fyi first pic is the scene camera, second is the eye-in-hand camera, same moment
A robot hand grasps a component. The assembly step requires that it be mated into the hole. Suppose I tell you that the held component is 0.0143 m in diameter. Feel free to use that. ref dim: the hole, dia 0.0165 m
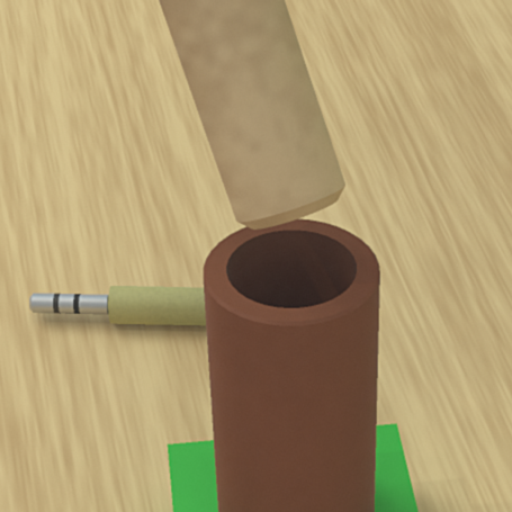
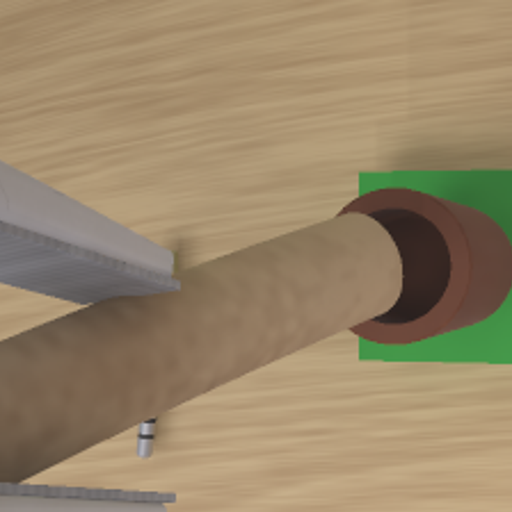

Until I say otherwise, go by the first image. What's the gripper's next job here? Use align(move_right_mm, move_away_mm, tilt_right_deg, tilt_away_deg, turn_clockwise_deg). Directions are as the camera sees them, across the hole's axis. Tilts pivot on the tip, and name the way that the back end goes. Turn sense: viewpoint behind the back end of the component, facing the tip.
align(-0.5, -1.5, 18, -27, 0)
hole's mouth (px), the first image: (291, 268)
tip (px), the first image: (294, 213)
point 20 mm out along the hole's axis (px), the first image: (289, 132)
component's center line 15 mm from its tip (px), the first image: (254, 97)
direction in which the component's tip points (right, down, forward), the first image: [0.30, 0.92, 0.26]
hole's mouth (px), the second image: (392, 266)
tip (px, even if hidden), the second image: (369, 261)
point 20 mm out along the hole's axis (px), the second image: (353, 266)
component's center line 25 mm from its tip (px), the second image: (227, 317)
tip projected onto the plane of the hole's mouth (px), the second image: (383, 261)
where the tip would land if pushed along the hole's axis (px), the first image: (295, 260)
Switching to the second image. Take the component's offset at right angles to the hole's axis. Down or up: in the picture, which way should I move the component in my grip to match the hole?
down
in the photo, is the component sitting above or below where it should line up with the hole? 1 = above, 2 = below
1
